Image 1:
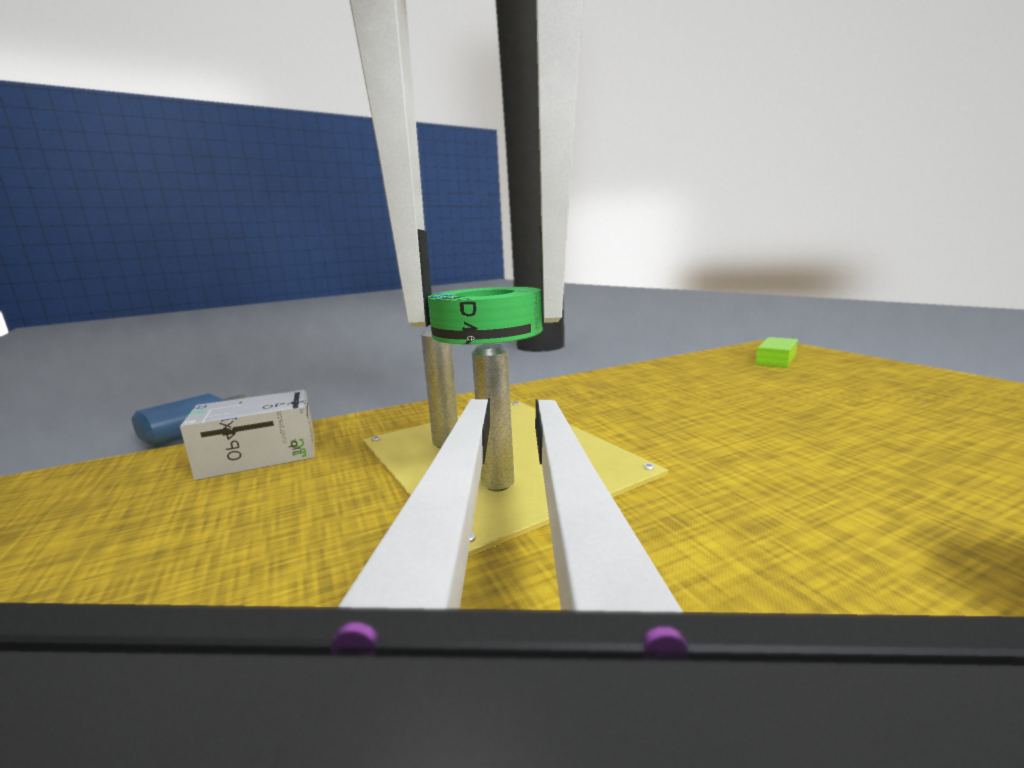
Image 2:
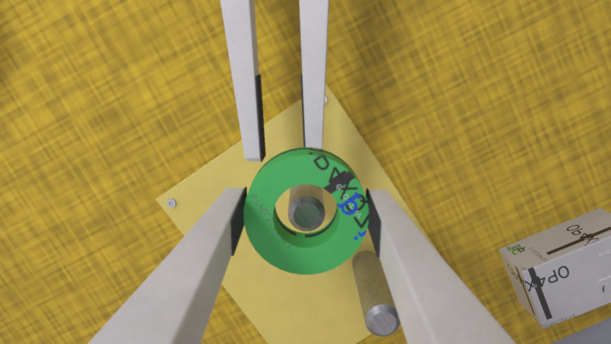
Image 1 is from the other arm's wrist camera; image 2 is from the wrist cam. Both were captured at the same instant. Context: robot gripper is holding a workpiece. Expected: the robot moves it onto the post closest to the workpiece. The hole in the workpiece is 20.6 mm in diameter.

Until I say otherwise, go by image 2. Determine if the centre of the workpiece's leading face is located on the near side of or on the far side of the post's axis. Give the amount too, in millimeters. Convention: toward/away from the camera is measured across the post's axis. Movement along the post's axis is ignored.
Near side, 6.1 mm
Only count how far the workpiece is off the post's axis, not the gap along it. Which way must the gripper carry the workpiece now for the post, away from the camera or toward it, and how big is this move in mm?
Away from the camera, 6.1 mm.
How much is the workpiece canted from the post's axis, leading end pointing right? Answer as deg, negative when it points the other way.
0
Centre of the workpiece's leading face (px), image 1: (487, 332)
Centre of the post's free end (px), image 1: (489, 346)
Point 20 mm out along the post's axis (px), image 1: (485, 291)
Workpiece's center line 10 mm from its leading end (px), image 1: (485, 304)
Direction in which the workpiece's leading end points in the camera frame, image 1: [0.06, 0.96, 0.29]
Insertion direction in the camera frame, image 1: [0.05, 0.96, 0.29]
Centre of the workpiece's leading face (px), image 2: (305, 203)
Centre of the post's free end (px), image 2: (306, 215)
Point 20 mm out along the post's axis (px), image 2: (306, 235)
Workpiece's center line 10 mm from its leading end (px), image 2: (306, 212)
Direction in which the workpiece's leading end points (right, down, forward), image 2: [-0.01, -0.22, 0.97]
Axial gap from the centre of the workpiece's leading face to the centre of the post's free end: 6.1 mm
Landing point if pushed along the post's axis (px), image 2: (305, 198)
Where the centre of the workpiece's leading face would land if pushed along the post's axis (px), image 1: (488, 349)
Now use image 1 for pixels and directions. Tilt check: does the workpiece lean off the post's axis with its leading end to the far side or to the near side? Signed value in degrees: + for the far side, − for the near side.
0
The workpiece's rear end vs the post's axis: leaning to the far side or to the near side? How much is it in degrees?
0°
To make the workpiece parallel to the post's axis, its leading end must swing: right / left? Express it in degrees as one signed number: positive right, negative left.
0
